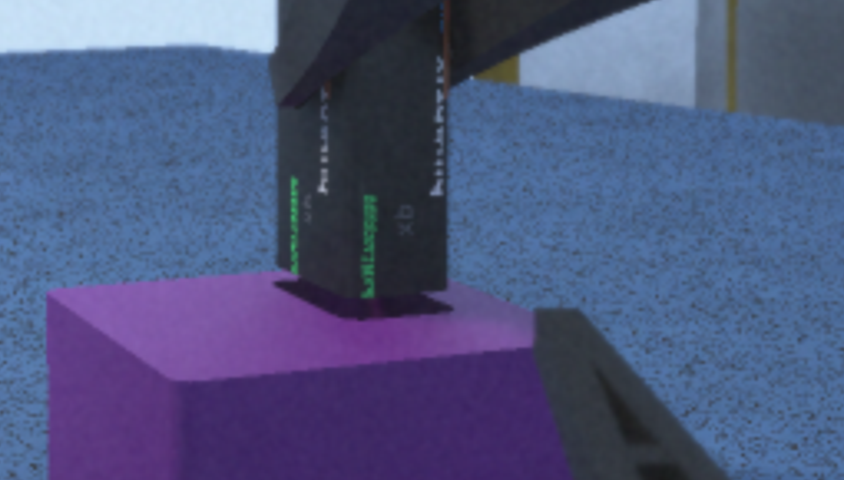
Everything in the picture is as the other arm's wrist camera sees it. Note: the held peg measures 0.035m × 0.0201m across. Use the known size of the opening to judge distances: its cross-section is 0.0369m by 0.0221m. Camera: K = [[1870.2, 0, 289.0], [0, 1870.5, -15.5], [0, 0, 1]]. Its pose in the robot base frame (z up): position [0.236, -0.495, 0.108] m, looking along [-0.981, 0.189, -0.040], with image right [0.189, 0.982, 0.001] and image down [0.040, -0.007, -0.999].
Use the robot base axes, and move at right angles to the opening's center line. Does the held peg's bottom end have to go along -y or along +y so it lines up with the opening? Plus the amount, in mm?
+y, 0.1 mm
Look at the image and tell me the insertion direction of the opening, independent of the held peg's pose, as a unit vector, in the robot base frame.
[0.00, 0.00, -1.00]
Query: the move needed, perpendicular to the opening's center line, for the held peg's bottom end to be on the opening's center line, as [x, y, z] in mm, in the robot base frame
[0.5, 0.1, 0.0]
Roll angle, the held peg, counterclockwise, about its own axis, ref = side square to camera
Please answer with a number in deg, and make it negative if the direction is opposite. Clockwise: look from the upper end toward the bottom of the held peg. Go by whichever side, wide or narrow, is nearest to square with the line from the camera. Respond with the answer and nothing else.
+25
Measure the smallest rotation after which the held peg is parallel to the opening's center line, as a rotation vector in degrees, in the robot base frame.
[0, 0, 0]
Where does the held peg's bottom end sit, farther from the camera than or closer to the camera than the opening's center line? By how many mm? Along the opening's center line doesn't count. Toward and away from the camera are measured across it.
Hard to tell from this view: somewhere between 4.0 mm closer and 8.0 mm farther. I'd look again from closer, or from another side.
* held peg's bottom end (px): [359, 276]
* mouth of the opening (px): [360, 295]
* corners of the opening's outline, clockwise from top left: [264, 281], [371, 272], [464, 311], [347, 322]
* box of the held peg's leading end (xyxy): [269, 255, 455, 299]
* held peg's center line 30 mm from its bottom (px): [359, 109]
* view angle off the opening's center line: 78°
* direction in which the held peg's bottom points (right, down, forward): [0.00, 1.00, 0.04]
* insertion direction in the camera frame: [0.00, 1.00, 0.04]
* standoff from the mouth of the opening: 3.4 mm
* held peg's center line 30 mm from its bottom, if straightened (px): [359, 109]
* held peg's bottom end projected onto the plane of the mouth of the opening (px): [359, 295]
